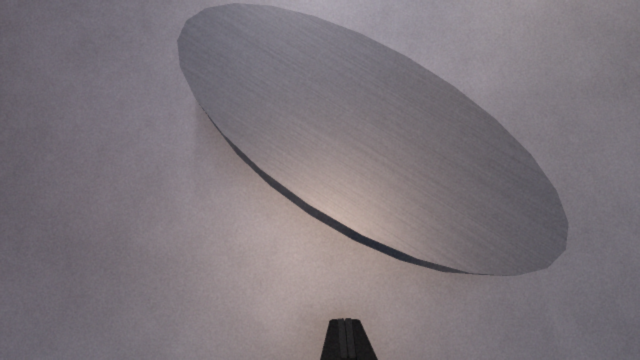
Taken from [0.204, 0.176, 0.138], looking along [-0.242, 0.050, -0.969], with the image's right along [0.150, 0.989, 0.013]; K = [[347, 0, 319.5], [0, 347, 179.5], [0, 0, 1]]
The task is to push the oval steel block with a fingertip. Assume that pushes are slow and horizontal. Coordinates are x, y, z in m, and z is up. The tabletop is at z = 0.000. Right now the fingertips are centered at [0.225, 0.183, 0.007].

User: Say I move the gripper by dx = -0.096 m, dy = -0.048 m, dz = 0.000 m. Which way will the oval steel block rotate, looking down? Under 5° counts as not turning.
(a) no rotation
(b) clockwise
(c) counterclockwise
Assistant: a

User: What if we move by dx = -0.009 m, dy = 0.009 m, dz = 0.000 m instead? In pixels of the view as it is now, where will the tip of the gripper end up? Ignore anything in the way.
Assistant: [364, 295]

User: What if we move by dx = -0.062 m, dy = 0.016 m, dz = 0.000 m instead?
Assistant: [357, 154]

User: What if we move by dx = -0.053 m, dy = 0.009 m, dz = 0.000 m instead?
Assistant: [343, 177]

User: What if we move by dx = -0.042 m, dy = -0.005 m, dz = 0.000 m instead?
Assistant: [313, 209]
